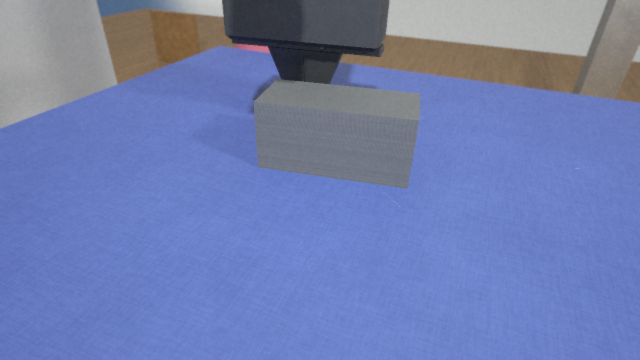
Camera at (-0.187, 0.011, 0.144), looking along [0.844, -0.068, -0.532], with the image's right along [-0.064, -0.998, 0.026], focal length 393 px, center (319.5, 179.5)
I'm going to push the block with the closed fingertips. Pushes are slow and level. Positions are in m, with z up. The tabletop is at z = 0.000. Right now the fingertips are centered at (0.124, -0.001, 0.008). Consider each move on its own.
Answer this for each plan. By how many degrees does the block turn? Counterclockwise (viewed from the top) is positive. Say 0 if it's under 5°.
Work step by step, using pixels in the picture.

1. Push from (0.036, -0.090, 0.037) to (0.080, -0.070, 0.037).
Center of mass: (338, 130)
Path: (450, 134) to (402, 108)
Looking along the push, its line passes 0.049 m right of the center of mass.
Pushing on the right turns it counterclockwise.
Answer: 22

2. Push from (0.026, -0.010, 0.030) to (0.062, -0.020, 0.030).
Center of mass: (338, 130)
Path: (325, 152) to (337, 127)
The line of the push goes through the center of mass.
That leaves almost no lever to turn it.
Answer: 0

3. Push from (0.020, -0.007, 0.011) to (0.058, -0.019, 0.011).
Center of mass: (338, 130)
Path: (322, 183) to (334, 153)
The line of the push goes through the center of mass.
That leaves almost no lever to turn it.
Answer: 0

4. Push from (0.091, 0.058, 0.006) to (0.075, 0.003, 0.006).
Center of mass: (338, 130)
Path: (231, 140) to (302, 150)
The line of the push goes through the center of mass.
That leaves almost no lever to turn it.
Answer: 0
